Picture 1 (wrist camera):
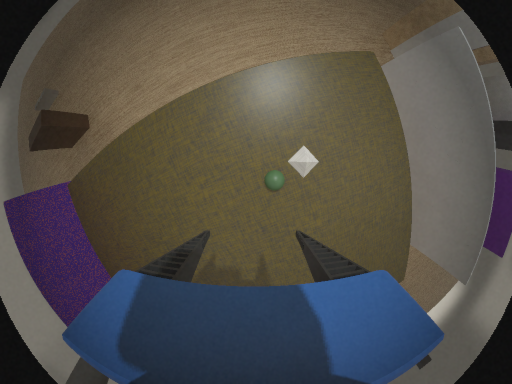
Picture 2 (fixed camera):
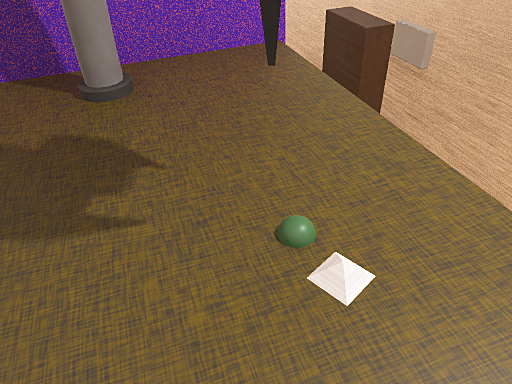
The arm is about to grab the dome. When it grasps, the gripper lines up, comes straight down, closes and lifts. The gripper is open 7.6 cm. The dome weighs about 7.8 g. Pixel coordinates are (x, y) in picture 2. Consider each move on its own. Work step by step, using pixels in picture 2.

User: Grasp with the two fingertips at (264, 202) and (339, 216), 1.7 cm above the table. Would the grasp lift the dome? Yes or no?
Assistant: Way in: clear.
Between the pads: nothing. They close 0.7 cm short of it.
Answer: No

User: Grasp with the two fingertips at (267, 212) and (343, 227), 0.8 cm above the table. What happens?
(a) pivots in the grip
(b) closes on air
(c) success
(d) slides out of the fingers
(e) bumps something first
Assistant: Way in: clear.
The fingers overlap it by 0.7 cm from their tips.
They meet a corner or a slope.
That's too steep for friction to hold.
Answer: d
